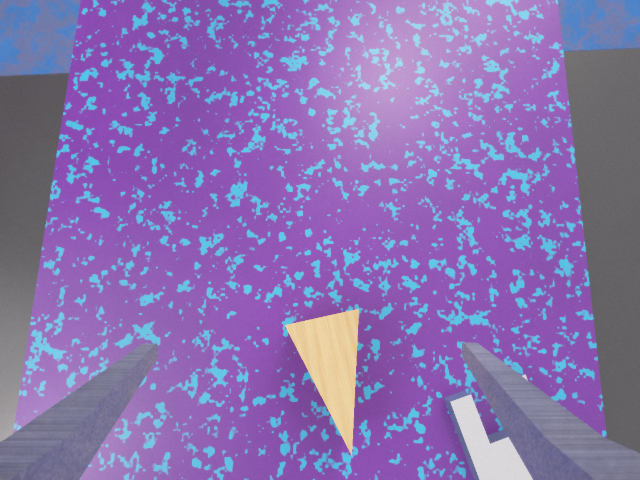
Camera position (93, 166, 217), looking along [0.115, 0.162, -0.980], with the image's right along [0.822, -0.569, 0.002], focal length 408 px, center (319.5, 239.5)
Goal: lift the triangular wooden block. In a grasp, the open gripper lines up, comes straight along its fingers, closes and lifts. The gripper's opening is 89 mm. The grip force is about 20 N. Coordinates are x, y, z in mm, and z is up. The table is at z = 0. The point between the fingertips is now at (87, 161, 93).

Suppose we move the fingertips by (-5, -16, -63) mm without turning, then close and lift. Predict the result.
It's held firmly, and lifts cleanly.

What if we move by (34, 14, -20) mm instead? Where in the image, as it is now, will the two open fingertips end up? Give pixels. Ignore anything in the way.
(244, 256) and (493, 255)

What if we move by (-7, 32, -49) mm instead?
(149, 286) and (360, 286)

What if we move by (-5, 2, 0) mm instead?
(140, 353) and (445, 352)

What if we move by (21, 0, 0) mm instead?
(218, 307) and (516, 307)

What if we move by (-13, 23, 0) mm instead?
(82, 309) and (380, 308)

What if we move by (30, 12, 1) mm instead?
(220, 257) and (514, 256)

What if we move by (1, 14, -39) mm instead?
(181, 310) and (408, 309)
